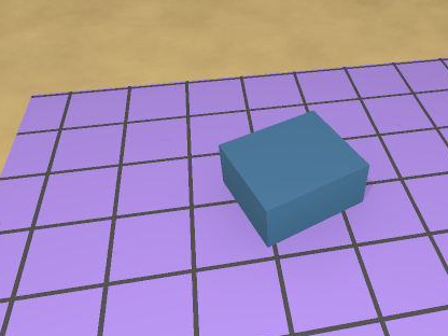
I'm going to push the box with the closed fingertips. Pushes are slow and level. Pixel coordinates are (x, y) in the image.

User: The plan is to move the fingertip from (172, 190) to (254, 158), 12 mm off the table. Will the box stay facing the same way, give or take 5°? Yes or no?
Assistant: No
